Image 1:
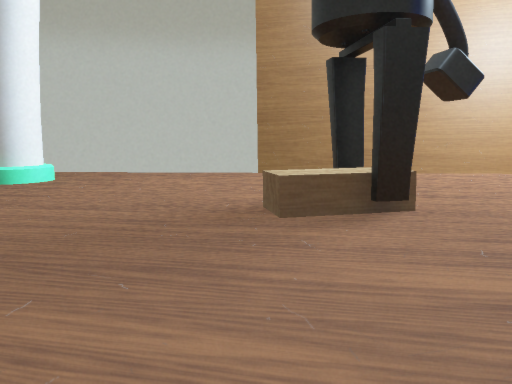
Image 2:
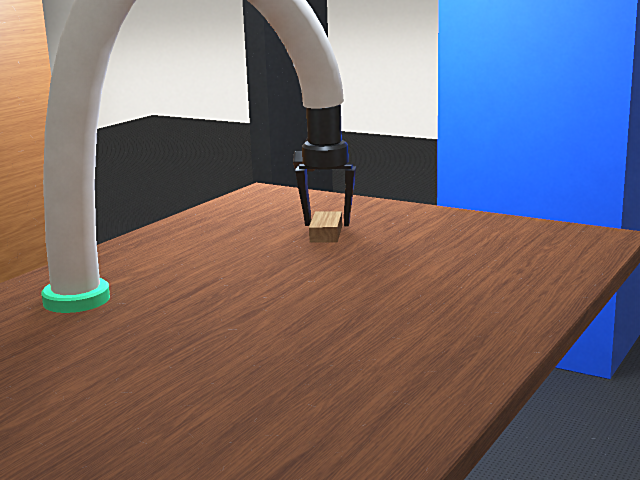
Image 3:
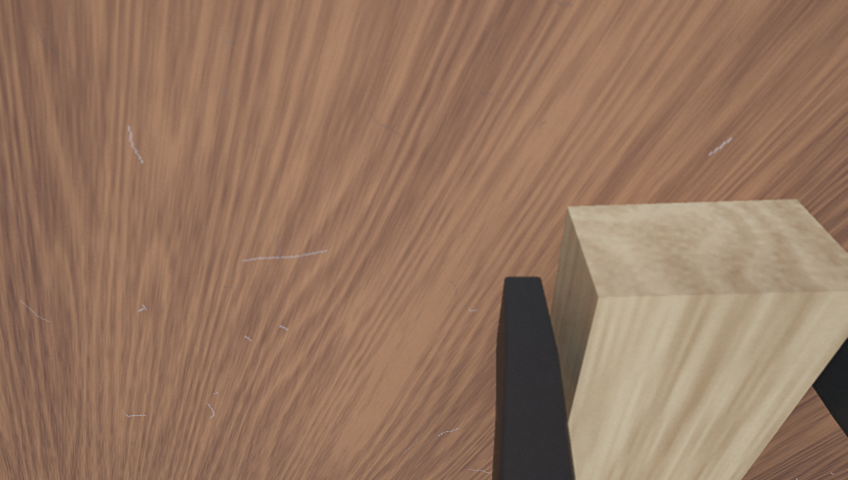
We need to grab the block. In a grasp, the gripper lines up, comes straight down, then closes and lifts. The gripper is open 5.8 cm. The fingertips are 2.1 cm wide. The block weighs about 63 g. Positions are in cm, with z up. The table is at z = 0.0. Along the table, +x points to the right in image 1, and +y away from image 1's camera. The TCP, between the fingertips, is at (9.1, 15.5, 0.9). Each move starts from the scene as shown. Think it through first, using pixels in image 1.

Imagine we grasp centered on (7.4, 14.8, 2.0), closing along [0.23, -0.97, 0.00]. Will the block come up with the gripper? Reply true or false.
Open fingertips: (325, 175) and (364, 183)
Their height above the table: 2.0 cm
Way in: clear.
The fingers overlap it by 0.6 cm from their tips.
Width at the pads: 4.5 cm
Once gripped, the pads press on it head-on.
Weight: about 63 g
Center of mass: (335, 189), 0.4 cm horizontally from the middle of where it's gripped
The pads can hold that.
Answer: true

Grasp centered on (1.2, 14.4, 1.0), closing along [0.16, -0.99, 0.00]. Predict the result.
Open fingertips: (244, 191) and (257, 203)
Their height above the table: 1.0 cm
Way in: clear.
Between the pads: nothing. They close 0.1 cm to the side of it.
Answer: The fingers miss it, and close on air.

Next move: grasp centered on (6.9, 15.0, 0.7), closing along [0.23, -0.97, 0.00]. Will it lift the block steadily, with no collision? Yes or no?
Open fingertips: (318, 193) and (354, 204)
Their height above the table: 0.7 cm
Way in: clear.
The fingers overlap it by 1.9 cm from their tips.
Width at the pads: 4.5 cm
Once gripped, the pads press on it head-on.
Weight: about 63 g
Center of mass: (335, 189), 0.1 cm horizontally from the middle of where it's gripped
The pads can hold that.
Answer: Yes
